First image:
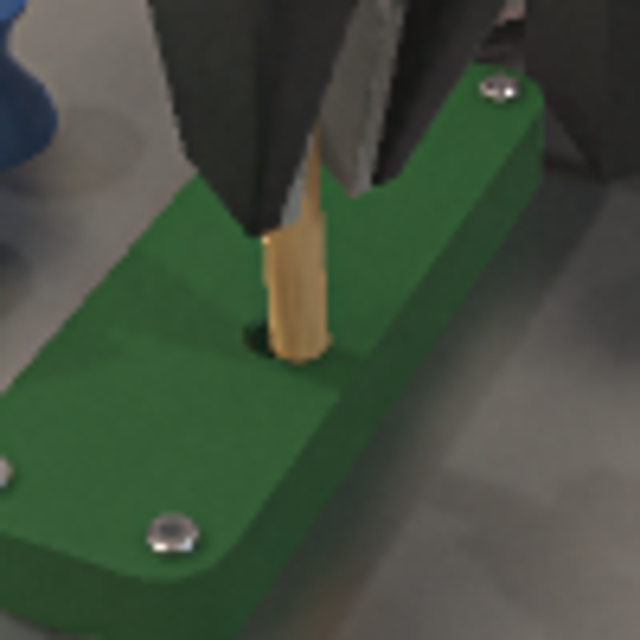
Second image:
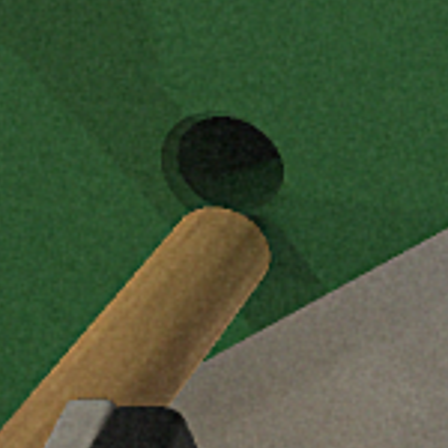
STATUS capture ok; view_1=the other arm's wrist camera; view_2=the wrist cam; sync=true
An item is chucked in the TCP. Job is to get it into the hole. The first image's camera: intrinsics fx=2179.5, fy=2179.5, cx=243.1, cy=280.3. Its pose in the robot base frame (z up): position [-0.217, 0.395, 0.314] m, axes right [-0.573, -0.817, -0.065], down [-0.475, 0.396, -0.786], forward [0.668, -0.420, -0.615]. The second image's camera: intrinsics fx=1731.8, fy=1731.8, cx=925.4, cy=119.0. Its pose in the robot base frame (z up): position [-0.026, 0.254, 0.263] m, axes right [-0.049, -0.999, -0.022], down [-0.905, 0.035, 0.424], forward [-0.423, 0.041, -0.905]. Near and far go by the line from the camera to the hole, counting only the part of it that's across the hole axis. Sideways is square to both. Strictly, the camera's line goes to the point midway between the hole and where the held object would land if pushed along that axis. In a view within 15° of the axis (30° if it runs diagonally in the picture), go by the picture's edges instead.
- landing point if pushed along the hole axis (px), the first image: (300, 356)
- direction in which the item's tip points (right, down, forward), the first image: [0.07, 0.79, 0.62]
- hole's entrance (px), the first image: (279, 333)

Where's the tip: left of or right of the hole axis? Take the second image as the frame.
right

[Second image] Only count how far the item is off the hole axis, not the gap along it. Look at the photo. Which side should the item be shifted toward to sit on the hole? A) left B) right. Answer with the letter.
A

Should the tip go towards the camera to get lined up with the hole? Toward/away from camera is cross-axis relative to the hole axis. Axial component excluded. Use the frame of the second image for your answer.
yes

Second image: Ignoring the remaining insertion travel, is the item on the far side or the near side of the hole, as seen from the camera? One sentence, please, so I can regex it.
It is on the far side.
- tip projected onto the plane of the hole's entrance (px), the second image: (234, 234)
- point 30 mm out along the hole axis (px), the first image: (262, 89)
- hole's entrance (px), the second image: (226, 169)
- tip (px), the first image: (300, 348)
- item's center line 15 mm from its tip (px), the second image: (116, 382)
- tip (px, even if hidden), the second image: (226, 243)
